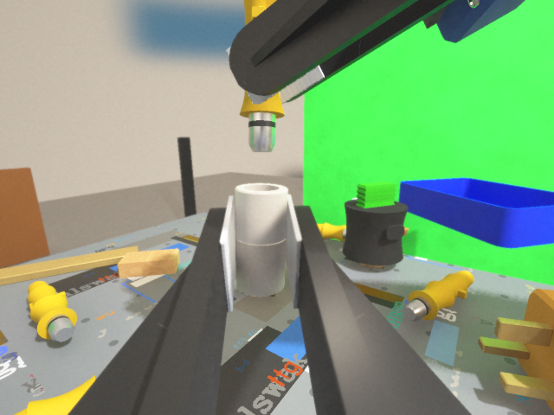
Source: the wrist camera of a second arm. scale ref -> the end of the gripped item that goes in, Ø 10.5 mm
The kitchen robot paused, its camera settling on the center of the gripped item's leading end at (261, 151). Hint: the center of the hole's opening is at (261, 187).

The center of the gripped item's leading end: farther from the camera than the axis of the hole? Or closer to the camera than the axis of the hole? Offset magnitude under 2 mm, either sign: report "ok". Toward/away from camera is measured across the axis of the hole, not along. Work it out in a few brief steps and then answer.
Tip at (261, 151), hole at (261, 187)
Gap along the axis ≈ 8.7 mm
Pushed straight in, it lands at (261, 173)
Its miss has a component of 13.7 px farther from the camera
Scale that way ≈ 0.44 px/mm
Offset = 13.7 / 0.44 = 31.1 mm
Answer: farther
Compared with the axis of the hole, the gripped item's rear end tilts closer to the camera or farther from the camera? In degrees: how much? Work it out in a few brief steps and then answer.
If it were straight, the gripped item would be seen about 87° from end-on
It's seen about 93° from end-on
Its rear end leans 93 - 87 = 6° farther from the camera, so its tip points closer to the camera
Answer: farther, 6°
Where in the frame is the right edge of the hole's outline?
(279, 187)
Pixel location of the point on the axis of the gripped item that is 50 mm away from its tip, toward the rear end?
(263, 16)
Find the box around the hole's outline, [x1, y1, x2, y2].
[243, 184, 279, 191]
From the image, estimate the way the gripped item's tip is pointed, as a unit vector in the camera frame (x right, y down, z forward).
[-0.02, 0.99, 0.13]
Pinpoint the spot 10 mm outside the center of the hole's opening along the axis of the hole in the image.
(262, 153)
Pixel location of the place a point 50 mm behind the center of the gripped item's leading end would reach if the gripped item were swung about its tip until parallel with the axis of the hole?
(263, 8)
